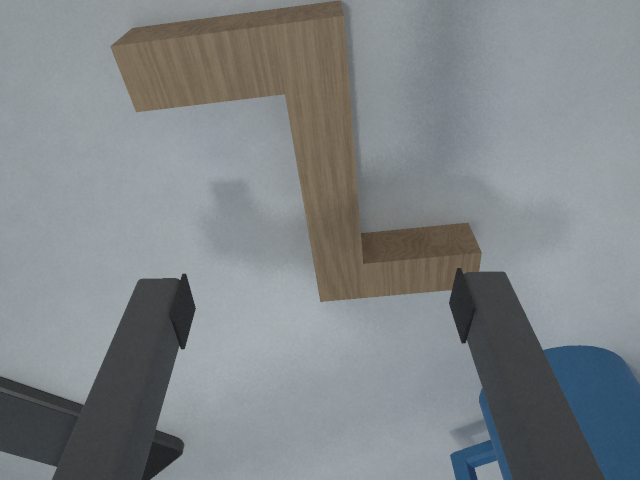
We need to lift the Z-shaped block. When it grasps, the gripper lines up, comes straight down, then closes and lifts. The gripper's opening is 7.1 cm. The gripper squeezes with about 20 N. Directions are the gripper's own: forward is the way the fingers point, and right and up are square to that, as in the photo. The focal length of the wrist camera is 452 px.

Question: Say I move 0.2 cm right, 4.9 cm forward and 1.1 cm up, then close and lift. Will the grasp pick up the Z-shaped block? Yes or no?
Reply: Yes

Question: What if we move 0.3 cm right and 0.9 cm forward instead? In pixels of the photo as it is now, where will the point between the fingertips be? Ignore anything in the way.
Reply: [331, 266]
